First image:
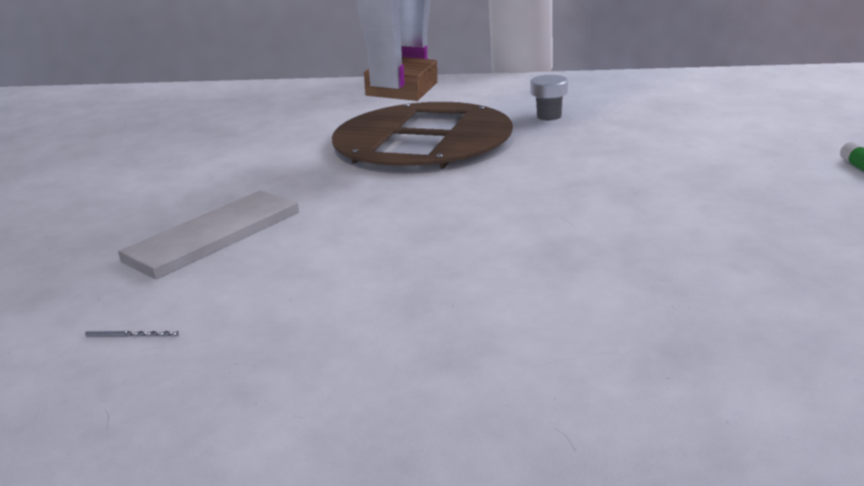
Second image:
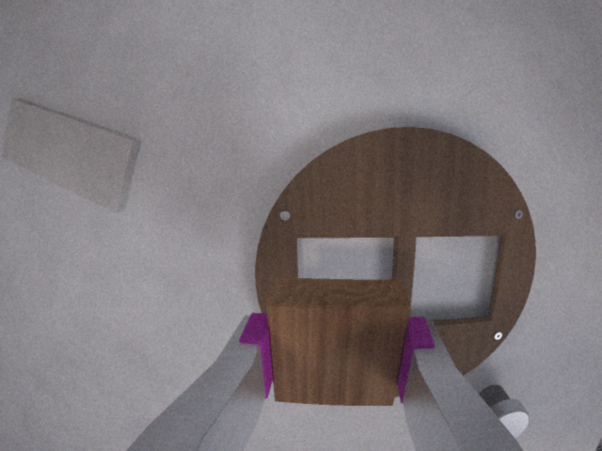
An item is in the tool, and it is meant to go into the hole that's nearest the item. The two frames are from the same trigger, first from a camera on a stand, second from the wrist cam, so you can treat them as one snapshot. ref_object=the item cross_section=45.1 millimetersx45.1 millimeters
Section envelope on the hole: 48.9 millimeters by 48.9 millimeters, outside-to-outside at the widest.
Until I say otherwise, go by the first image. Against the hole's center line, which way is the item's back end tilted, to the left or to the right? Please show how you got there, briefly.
Leading end at (402, 89)
10 mm back along its center line: (401, 77)
If it were straight, that would be at (400, 77)
The difference has a component of 0.6 px to the right
At about 1.24 px/mm, that's 0.6 / 1.24 = 0.5 mm
Its back end leans asin(0.5 / 10) = 3° that way, so its leading end points to the left
Answer: right
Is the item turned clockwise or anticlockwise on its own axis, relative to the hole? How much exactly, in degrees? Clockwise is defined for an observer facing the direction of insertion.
clockwise, 1°
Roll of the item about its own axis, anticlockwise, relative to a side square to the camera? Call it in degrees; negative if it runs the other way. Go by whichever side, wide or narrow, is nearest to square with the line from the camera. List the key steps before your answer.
Across its leading end, its midline runs from (377, 87) to (427, 92)
Square to the camera, that would run from (375, 90) to (428, 88)
So it's rolled about 22° clockwise
Answer: -22
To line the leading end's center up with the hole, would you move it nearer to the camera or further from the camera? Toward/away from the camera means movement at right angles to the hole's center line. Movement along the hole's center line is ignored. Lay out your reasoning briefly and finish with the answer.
The first image: leading end at (402, 89), hole at (409, 141)
The second image: leading end at (337, 329), hole at (345, 284)
Let g be the gap along the axis, d the offset away from the first image's camera, and s the offset to the right in the first image
s ≈ -2.4 mm
In the first image it looks 42.1 mm out along the axis: 0.94 g + 0.34 d = 42.1
In the second image it looks -4.5 mm across the axis (right is positive): 0.96 d + 0.29 s = -4.5
Solving: g = 46.2 mm, d = -4.0 mm
Answer: further
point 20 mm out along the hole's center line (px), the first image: (407, 118)
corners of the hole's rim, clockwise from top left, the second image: (296, 239), (394, 238), (389, 324), (299, 325)
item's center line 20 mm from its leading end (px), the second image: (336, 362)
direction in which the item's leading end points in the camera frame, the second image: [0.11, -0.30, 0.95]
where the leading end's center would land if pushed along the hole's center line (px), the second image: (336, 283)
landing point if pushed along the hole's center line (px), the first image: (406, 143)
